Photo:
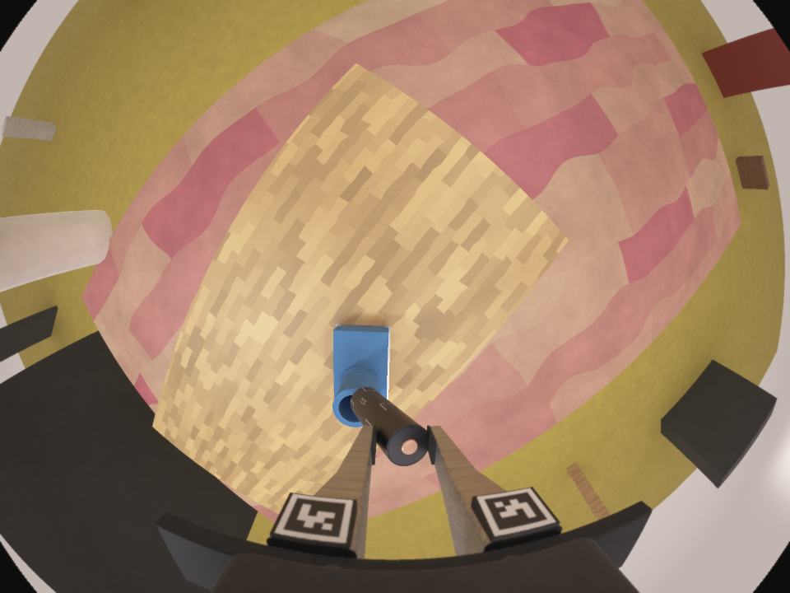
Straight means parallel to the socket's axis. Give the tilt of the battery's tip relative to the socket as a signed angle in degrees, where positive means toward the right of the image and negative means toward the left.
-18°
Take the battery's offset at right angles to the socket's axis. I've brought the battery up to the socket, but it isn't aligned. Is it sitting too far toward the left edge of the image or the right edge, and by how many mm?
The right edge, 6.8 mm
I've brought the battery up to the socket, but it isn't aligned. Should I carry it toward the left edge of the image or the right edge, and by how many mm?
The left edge, 6.8 mm
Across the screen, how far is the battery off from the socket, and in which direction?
6.8 mm to the right
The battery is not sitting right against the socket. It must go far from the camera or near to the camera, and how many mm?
Far from the camera, by 11.7 mm.
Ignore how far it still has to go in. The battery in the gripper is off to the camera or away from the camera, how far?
To the camera, 11.7 mm.
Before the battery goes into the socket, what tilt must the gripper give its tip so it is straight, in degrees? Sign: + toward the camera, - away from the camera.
+11°
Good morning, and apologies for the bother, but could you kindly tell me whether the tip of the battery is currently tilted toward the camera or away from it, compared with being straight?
Away
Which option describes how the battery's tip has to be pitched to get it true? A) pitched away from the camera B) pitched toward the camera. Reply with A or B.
B
